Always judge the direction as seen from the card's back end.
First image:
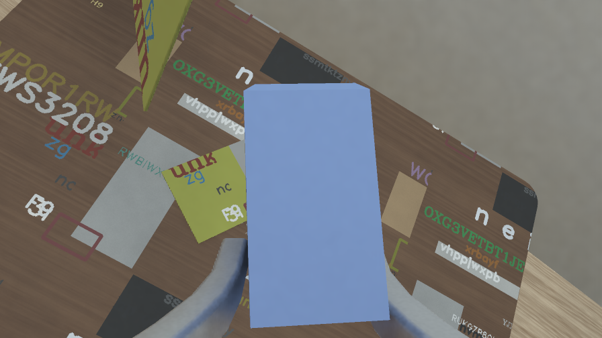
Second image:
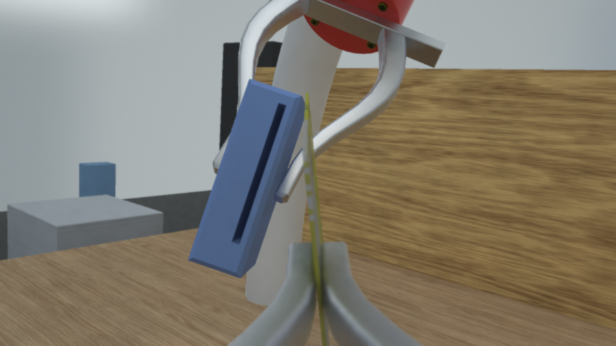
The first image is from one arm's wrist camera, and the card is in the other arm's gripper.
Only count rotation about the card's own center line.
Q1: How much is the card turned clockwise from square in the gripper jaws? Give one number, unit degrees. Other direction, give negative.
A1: -3.5
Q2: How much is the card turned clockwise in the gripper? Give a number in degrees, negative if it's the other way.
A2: -3.5
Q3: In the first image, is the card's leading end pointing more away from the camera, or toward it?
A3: toward
